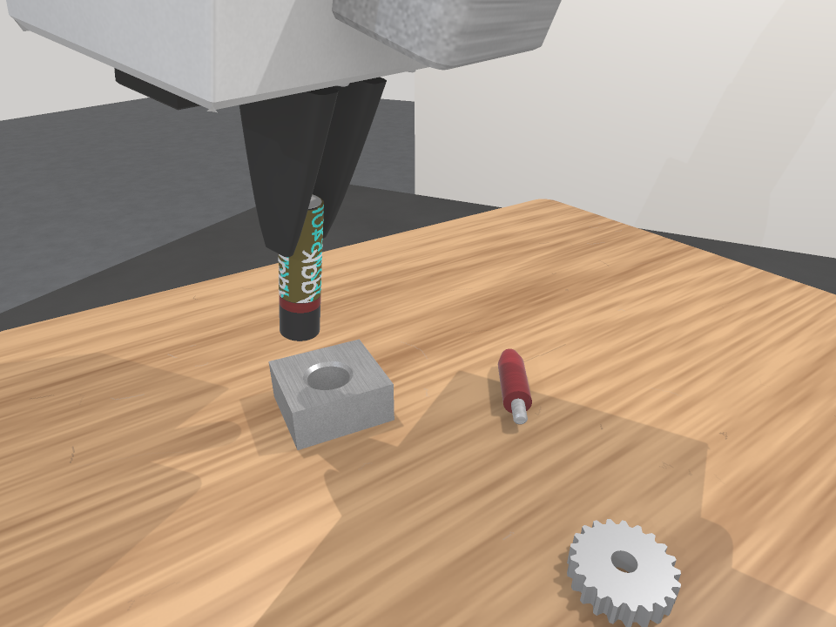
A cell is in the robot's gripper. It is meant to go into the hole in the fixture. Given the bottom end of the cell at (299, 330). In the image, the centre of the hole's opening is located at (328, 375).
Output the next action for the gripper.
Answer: Swing the cell's tail end 6.0° left and 5.3° away from the camera, pivoting on its lower end. Shift the cell 8.7 mm right and 5.8 mm away from the camera. Then push it straight in.
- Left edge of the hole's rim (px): (306, 377)
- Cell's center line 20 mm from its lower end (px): (300, 282)
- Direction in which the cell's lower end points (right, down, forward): [-0.13, 0.83, 0.55]
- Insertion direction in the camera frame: [0.00, 0.87, 0.49]
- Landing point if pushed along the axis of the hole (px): (306, 386)
